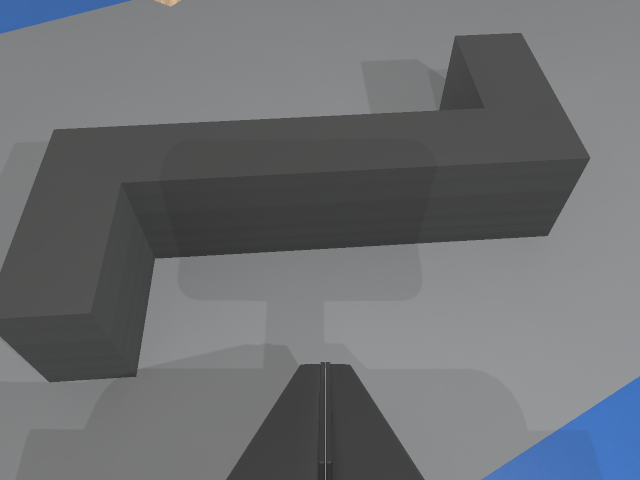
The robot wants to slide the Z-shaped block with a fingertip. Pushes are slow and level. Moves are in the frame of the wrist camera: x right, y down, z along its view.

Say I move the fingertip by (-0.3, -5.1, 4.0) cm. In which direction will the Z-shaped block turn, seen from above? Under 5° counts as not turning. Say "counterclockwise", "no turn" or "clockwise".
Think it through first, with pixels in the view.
The push goes from (325, 372) to (315, 169).
In the view, it goes mostly up.
The center of mass is at (314, 185).
The push's line passes through the center of mass.
Pushing up, through the center of mass, slides it with almost no turn.
Answer: no turn
